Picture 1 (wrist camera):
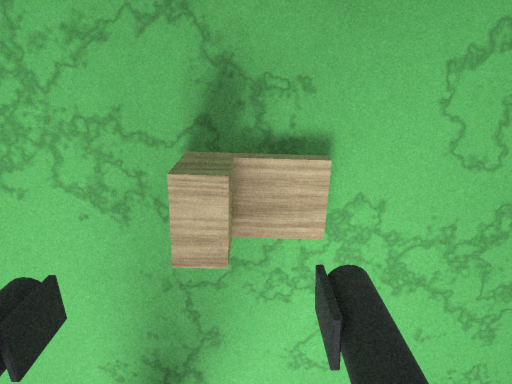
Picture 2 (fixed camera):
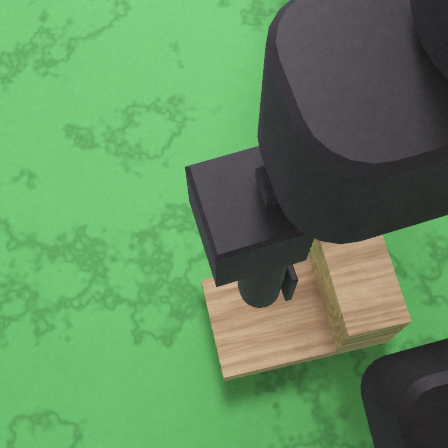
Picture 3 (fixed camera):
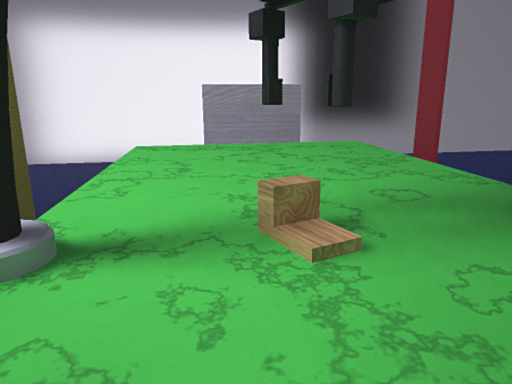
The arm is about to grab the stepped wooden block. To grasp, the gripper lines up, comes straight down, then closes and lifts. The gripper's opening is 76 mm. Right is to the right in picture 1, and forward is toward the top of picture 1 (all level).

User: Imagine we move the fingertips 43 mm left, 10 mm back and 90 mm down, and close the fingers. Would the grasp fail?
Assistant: Yes.

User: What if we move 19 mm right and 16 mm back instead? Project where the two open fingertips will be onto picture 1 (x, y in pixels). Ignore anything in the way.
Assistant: (131, 338) and (372, 329)

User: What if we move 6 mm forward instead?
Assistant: (59, 280) and (316, 270)

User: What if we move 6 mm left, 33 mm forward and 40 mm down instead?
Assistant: (85, 157) and (286, 149)
